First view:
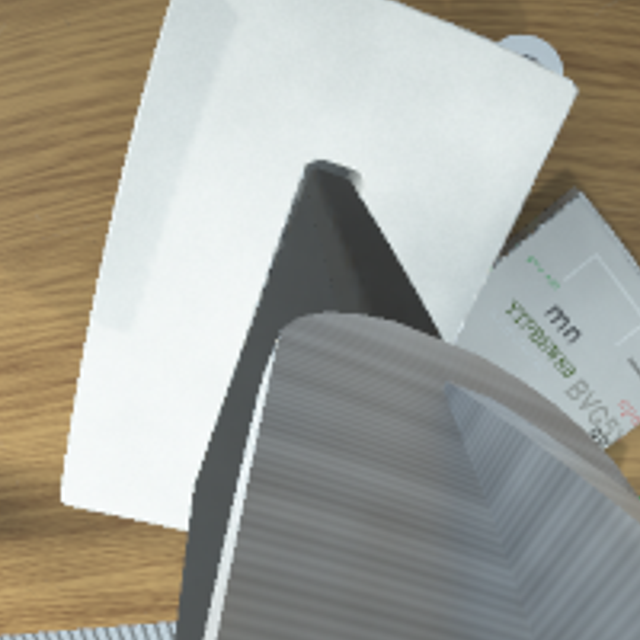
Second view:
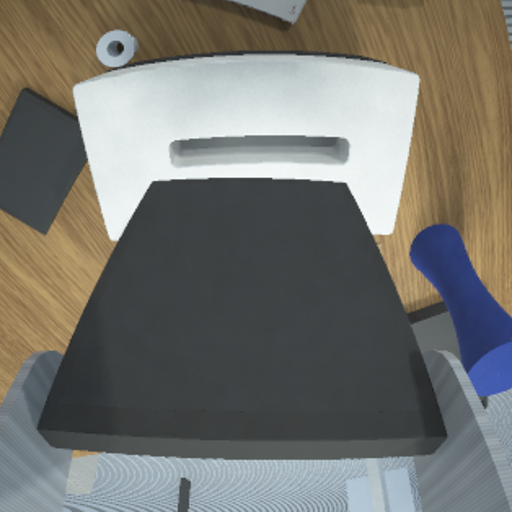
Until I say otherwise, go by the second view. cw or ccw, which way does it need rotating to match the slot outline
ccw

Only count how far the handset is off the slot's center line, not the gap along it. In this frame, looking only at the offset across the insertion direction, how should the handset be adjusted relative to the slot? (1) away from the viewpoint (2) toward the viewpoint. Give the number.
2

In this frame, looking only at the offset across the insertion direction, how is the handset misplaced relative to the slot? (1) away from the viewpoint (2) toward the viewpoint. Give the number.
1

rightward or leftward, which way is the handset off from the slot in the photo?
leftward

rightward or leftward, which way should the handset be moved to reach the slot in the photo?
rightward

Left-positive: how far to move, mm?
-4 mm
